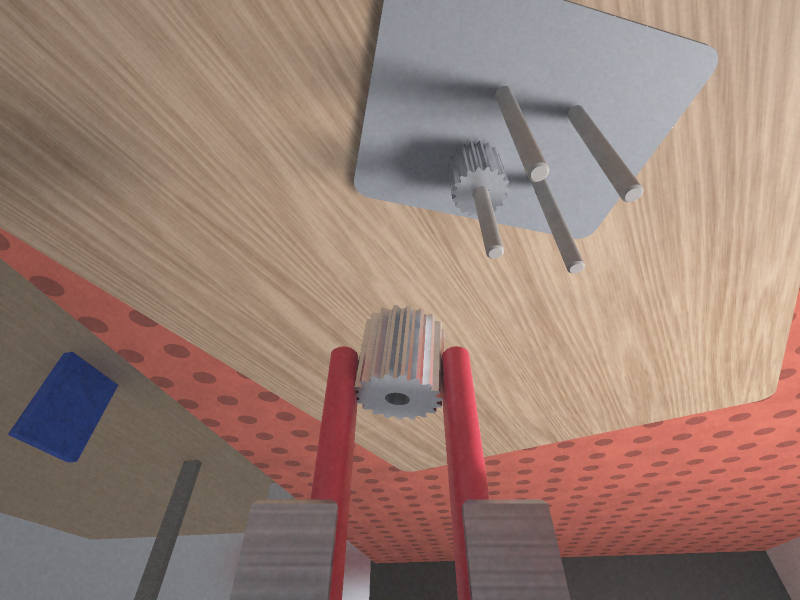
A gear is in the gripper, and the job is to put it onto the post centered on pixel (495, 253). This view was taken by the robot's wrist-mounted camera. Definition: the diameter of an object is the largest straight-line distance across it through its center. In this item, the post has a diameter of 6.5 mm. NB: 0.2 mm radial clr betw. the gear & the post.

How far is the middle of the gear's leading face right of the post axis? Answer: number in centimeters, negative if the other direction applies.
-3.31
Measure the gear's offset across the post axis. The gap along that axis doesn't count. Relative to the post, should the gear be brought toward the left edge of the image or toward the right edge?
It should be brought toward the right edge.
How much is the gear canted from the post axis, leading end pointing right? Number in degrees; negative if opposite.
5.0
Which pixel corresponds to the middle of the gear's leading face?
(404, 331)
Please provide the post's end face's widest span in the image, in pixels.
14 px
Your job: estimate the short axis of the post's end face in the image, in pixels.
10 px
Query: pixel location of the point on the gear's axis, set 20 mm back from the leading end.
(398, 388)
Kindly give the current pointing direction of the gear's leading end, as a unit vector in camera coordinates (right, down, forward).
[0.09, -0.74, 0.67]
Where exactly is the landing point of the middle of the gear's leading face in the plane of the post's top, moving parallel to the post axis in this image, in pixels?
(403, 258)
